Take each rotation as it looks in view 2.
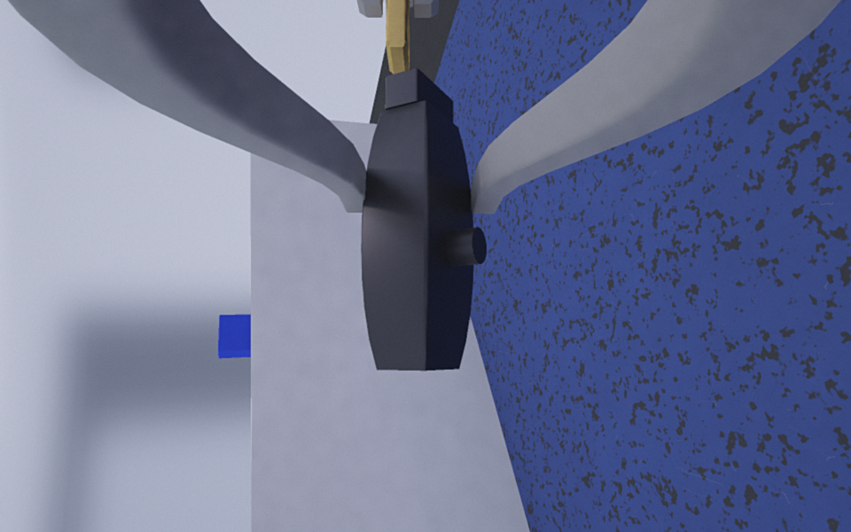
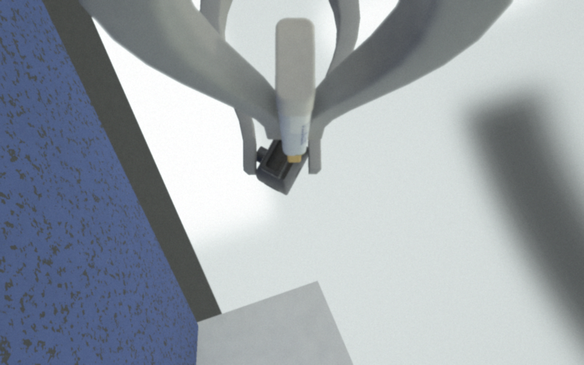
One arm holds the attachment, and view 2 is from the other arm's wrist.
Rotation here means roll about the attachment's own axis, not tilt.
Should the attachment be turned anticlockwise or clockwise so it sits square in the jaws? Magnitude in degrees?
29° anticlockwise
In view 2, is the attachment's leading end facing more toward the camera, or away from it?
toward
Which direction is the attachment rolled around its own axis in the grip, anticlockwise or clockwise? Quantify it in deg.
29° clockwise
